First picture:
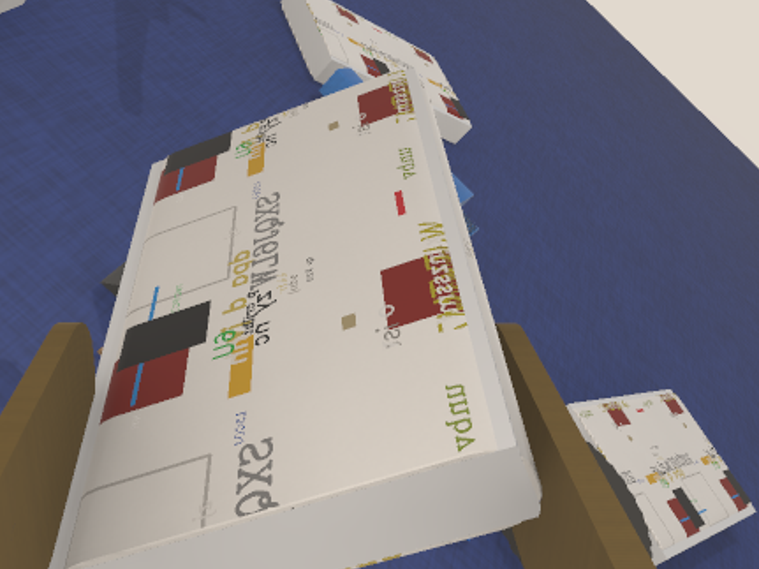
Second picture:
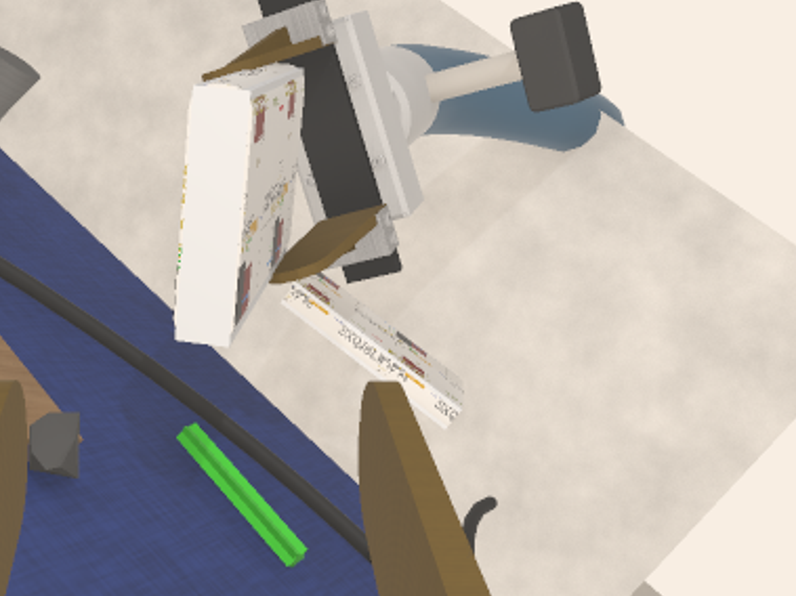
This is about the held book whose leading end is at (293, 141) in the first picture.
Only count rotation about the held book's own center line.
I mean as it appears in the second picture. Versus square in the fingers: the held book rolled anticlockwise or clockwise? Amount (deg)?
Clockwise, 23°

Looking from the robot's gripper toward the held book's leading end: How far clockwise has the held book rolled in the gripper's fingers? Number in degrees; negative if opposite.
-23

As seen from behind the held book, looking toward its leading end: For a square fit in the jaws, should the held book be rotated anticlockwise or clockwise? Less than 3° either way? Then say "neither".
Clockwise

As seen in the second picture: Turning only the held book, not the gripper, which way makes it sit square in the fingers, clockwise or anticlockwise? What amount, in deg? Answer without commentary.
Anticlockwise, 23°
